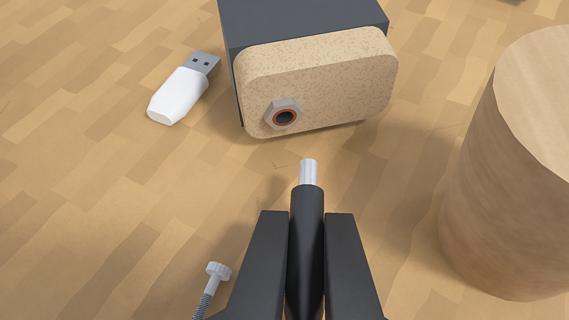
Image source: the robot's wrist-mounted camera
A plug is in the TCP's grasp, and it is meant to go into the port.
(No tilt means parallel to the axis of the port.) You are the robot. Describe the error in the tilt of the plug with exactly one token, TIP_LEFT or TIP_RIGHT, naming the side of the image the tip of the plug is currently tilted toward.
TIP_RIGHT
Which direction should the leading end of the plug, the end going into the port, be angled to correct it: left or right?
left
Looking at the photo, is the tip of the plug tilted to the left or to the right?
To the right.
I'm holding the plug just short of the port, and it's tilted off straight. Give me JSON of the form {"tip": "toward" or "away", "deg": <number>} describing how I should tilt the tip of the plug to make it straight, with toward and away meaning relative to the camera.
{"tip": "toward", "deg": 6}
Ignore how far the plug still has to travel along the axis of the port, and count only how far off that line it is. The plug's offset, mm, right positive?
2.8 mm
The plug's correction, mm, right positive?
-2.8 mm
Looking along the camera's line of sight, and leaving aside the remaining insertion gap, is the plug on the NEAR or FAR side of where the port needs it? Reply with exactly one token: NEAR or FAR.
FAR
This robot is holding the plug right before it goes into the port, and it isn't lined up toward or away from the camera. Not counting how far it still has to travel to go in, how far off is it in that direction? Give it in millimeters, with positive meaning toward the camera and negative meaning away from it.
-1.3 mm
